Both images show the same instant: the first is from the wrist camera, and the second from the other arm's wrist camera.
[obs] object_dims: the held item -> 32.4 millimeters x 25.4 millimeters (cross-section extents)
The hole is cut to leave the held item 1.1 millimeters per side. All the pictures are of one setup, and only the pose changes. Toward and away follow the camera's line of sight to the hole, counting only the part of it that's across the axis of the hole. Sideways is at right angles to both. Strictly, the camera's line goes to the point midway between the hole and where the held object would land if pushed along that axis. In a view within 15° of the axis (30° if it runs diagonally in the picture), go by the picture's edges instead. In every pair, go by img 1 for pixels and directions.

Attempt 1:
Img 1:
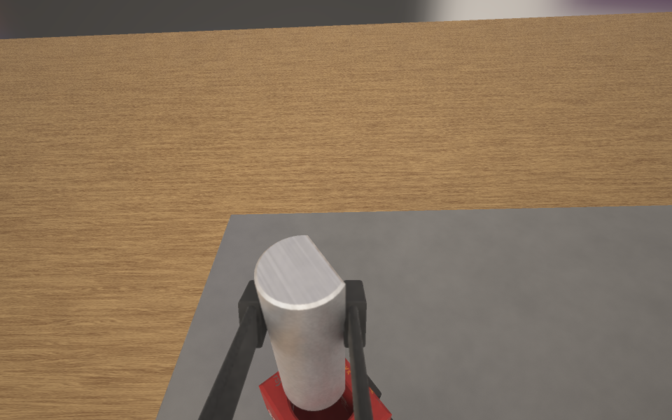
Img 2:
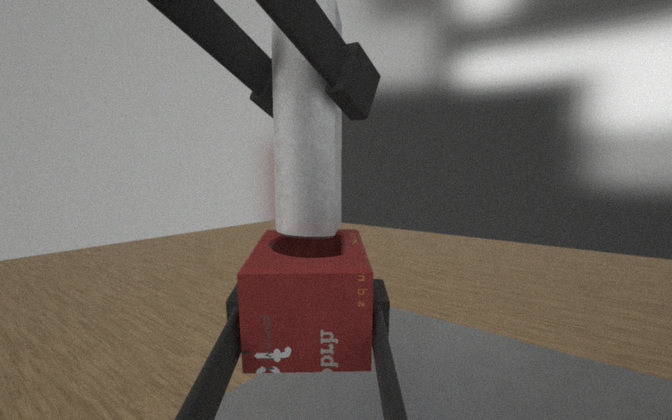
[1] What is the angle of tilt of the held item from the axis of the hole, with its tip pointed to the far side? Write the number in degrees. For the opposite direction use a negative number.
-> -3

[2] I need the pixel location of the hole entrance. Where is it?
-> [323, 389]

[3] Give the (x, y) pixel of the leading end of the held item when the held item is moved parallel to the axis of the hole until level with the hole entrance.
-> [315, 378]

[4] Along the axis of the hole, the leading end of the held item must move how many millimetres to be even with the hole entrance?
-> 3.1 mm

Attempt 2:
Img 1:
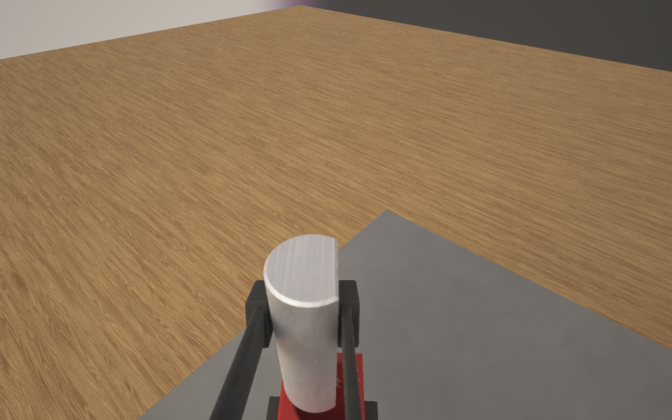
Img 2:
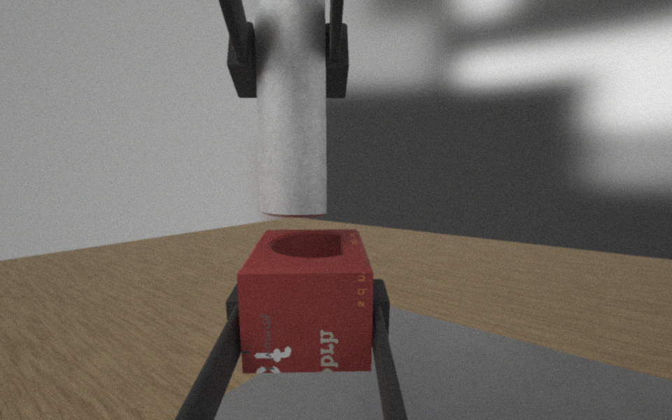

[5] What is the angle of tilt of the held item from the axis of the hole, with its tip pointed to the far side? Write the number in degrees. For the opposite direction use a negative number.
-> -4

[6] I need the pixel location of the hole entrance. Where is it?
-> [327, 393]

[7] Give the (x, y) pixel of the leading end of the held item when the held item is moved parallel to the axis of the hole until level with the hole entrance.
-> [317, 387]

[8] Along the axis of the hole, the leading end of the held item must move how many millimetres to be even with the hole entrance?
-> 11.9 mm

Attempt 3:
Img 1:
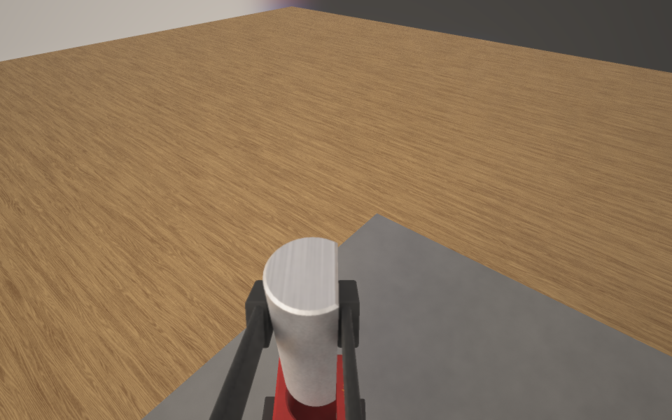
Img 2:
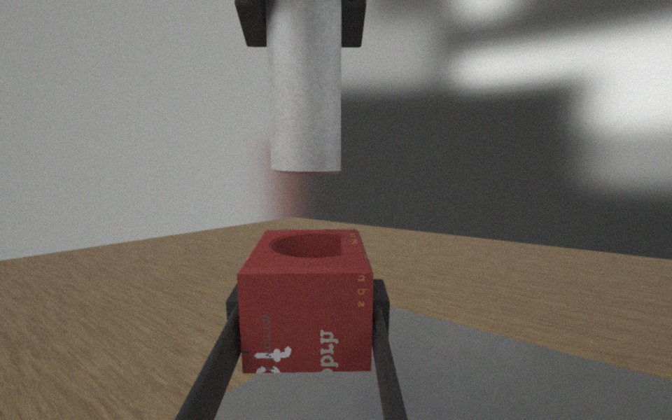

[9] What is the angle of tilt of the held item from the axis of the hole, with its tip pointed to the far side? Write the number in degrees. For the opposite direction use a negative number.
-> 0

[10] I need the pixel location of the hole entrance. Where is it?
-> [318, 392]

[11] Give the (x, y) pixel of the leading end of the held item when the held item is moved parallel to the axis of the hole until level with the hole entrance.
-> [318, 392]

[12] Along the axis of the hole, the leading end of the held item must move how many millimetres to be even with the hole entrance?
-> 28.3 mm

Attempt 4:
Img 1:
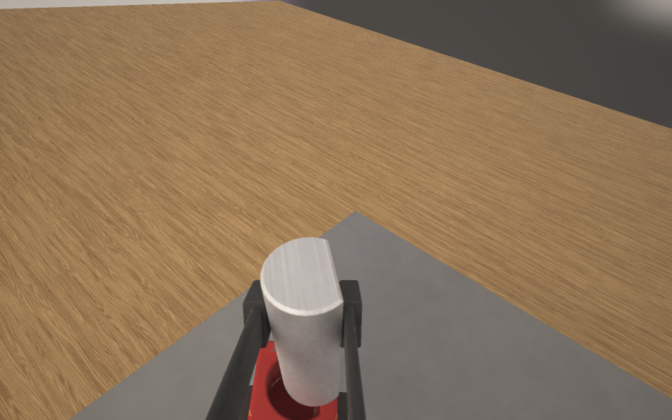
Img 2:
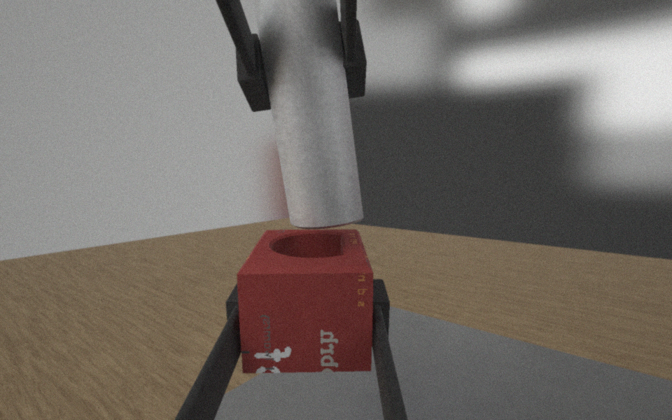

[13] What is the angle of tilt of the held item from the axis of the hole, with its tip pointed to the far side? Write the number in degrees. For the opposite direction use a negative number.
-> 2

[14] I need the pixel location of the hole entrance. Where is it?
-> [301, 382]

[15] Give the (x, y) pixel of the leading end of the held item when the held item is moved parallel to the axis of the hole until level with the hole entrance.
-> [313, 379]

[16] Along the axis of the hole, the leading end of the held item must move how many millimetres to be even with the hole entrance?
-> 9.4 mm

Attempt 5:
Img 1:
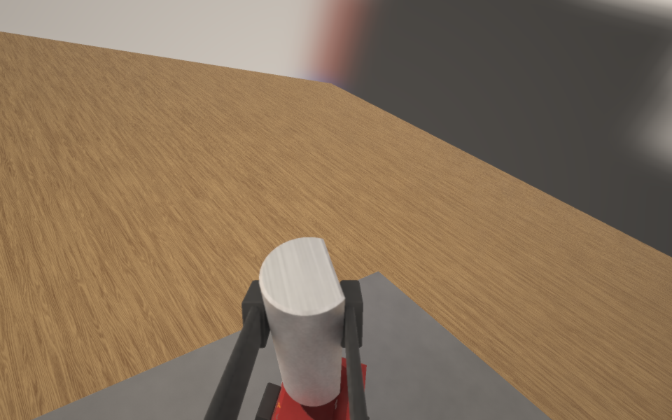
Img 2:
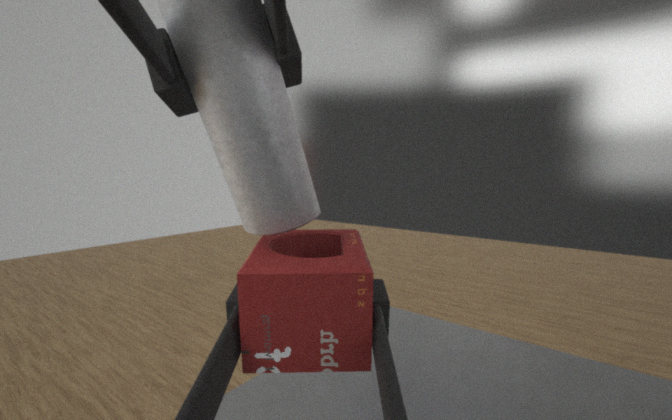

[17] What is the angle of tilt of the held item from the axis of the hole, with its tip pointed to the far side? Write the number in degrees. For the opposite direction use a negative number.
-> 16

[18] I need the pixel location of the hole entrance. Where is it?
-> [330, 389]

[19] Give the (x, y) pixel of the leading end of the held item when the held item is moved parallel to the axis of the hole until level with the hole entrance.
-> [309, 384]

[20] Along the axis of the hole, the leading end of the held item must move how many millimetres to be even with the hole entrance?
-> 11.2 mm

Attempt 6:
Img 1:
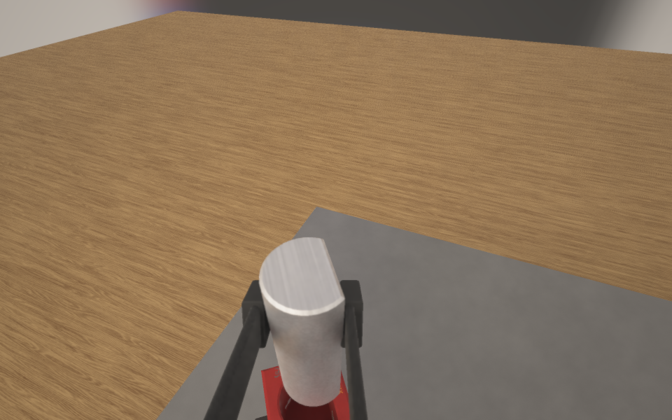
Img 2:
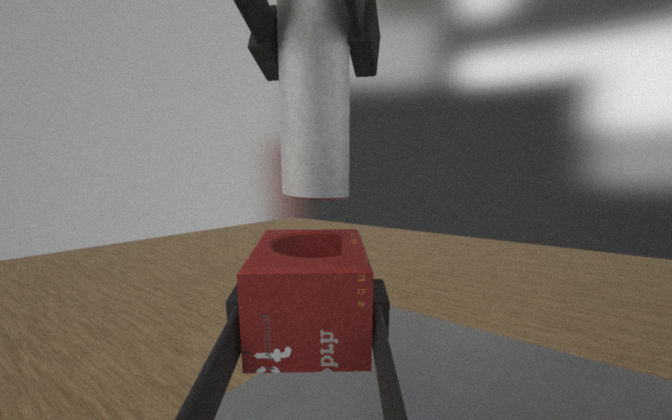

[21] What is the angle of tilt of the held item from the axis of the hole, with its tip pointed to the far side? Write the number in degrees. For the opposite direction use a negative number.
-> 0

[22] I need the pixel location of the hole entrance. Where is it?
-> [312, 398]

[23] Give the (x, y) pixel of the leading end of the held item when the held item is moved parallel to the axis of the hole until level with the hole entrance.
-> [315, 385]

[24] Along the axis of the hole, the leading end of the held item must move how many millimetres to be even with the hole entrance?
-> 18.4 mm
